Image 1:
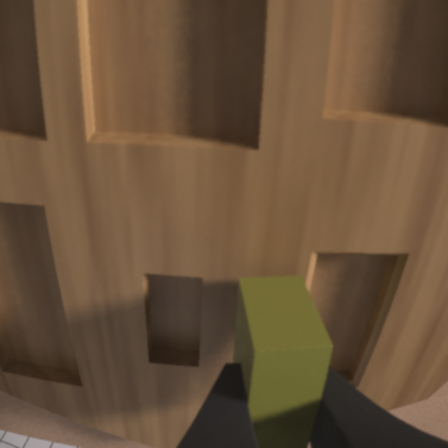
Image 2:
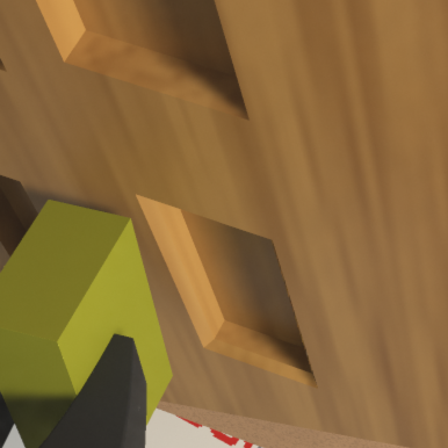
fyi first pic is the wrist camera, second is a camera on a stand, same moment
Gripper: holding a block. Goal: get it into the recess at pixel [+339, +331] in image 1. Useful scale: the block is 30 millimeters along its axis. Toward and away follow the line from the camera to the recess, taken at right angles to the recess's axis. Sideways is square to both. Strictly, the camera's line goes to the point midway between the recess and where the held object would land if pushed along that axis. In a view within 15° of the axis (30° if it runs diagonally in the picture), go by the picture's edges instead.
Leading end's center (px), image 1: [262, 349]
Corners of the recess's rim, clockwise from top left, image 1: [318, 258], [400, 259], [353, 385], [287, 386]
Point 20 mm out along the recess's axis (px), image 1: [350, 384]
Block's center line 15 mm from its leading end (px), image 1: [270, 385]
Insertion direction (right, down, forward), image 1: [0.11, -0.44, 0.89]
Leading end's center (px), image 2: [114, 292]
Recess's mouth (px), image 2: [234, 299]
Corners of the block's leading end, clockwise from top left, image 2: [48, 199], [130, 217], [172, 375], [100, 357]
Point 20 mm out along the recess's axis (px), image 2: [186, 386]
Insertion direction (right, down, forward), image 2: [0.38, -0.82, 0.44]
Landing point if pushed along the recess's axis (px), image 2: [130, 265]
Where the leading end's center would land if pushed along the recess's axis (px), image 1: [261, 332]

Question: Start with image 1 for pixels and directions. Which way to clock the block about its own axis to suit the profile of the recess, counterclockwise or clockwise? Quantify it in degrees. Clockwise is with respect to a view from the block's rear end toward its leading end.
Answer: Clockwise, 1°

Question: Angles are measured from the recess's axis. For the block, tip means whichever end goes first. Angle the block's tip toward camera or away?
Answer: toward

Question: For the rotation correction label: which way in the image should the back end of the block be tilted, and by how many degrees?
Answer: Left, 8°

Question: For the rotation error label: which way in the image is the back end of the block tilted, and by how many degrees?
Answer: Right, 8°
